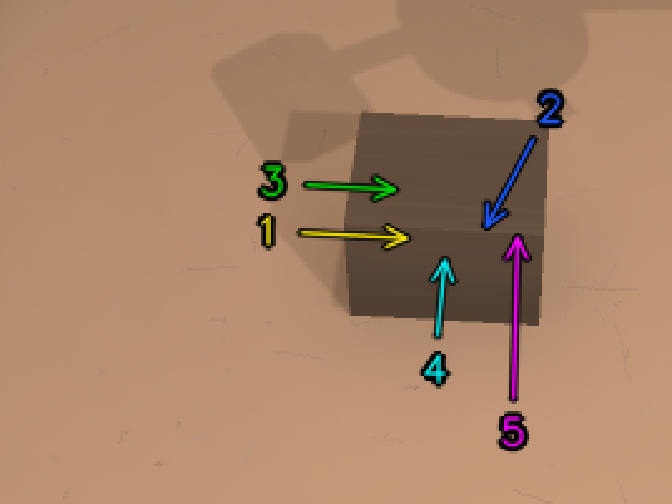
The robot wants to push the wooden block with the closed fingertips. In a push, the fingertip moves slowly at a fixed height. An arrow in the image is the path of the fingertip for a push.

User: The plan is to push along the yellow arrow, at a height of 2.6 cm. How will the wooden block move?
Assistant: It slides, and turns counterclockwise by about 20° (seen from above).
